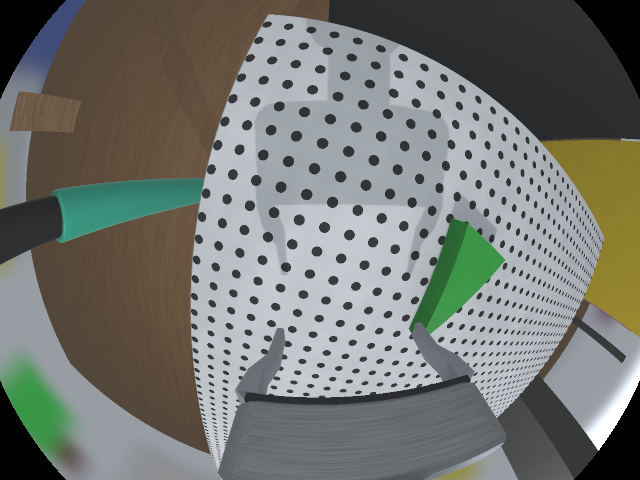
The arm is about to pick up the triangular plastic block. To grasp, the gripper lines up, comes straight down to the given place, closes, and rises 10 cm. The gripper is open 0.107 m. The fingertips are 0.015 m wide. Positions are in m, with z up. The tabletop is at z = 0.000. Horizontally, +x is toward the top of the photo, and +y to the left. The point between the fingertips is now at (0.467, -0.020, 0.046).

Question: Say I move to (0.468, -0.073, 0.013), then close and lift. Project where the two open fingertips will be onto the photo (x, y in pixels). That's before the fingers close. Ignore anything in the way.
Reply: (347, 312) and (447, 303)

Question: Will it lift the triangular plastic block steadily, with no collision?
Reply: No
